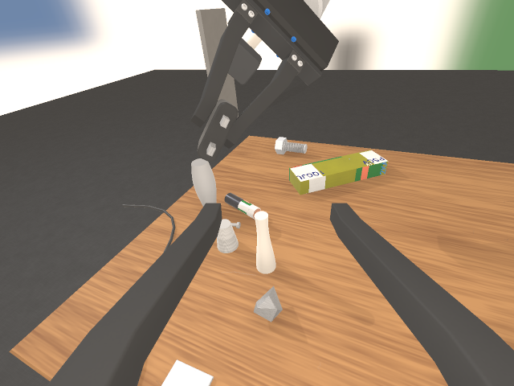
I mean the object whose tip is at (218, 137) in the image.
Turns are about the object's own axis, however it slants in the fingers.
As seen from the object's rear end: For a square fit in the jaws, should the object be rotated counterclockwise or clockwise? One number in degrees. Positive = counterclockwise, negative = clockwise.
10.2

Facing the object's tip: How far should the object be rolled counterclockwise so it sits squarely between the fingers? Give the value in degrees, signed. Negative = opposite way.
-10.2
